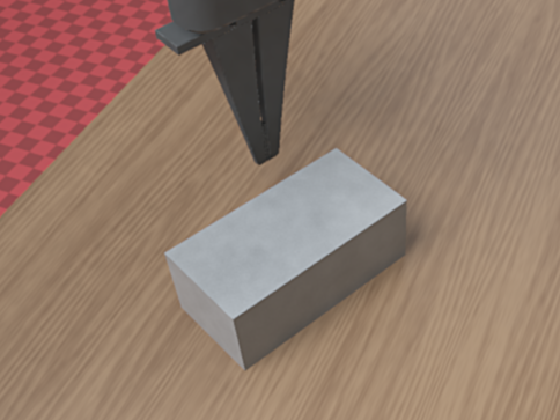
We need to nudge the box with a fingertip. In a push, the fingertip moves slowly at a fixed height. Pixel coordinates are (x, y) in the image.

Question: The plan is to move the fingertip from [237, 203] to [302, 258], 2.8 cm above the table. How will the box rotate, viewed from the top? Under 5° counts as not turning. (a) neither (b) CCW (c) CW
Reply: a
